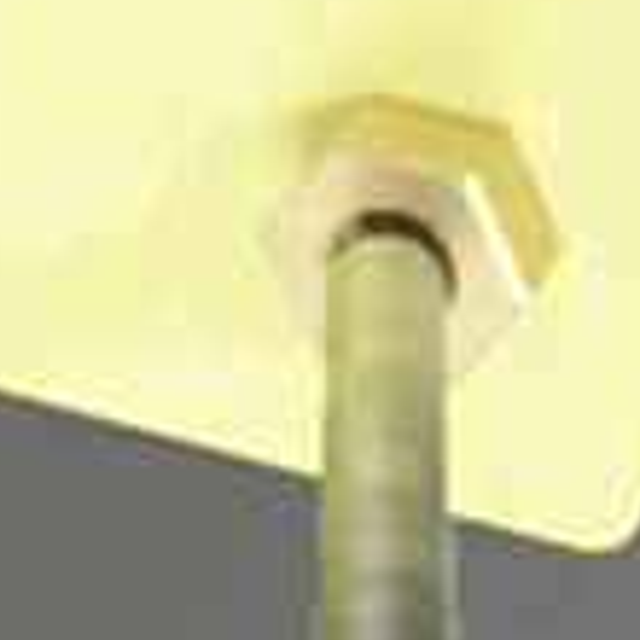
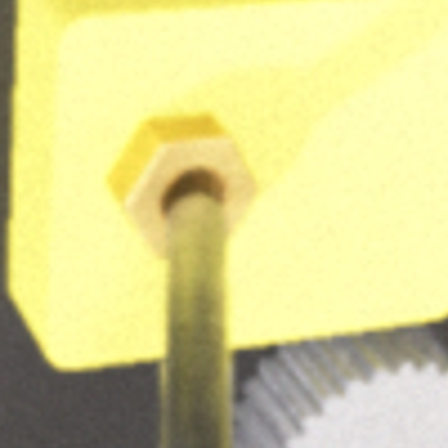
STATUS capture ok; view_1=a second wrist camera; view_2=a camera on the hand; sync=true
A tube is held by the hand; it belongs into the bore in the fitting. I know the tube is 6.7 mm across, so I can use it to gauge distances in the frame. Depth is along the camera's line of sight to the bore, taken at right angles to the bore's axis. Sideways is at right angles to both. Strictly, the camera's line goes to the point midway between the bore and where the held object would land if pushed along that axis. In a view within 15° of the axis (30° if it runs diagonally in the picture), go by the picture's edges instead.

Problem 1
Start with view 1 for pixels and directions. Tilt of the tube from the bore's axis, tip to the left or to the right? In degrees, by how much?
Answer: Left, 17°
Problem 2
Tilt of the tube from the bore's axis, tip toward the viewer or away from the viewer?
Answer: Away
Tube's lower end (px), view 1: [385, 290]
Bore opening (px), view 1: [389, 270]
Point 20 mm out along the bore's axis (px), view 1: [253, 450]
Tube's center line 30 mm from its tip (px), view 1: [385, 593]
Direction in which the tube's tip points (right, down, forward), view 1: [0.00, -0.41, 0.91]
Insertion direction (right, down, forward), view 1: [0.35, -0.40, 0.85]
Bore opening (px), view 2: [195, 200]
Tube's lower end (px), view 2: [197, 222]
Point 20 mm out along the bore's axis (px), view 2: [264, 285]
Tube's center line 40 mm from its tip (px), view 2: [197, 437]
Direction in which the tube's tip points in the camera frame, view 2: [0.00, -0.41, 0.91]
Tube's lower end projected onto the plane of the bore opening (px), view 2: [186, 208]
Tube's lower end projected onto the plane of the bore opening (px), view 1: [406, 261]
